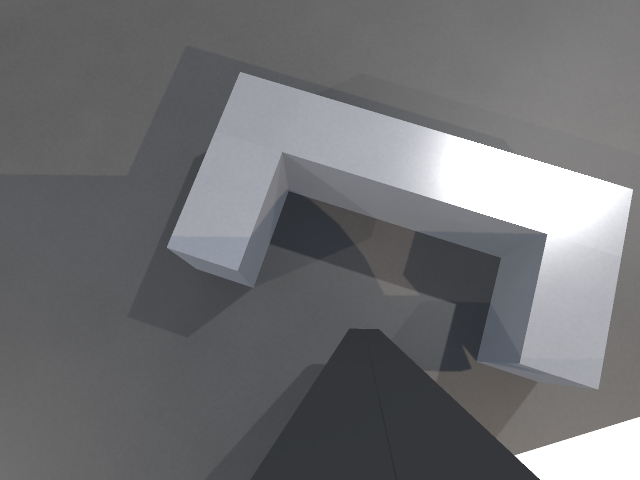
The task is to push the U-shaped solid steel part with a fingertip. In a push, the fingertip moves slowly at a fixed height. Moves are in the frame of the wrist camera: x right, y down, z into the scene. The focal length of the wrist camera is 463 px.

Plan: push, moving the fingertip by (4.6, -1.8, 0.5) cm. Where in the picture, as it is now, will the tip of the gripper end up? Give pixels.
(565, 260)

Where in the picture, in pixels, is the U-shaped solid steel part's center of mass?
(401, 211)

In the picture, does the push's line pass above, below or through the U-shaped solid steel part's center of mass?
Below it

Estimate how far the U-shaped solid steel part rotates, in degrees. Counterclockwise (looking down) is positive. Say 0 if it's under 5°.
26
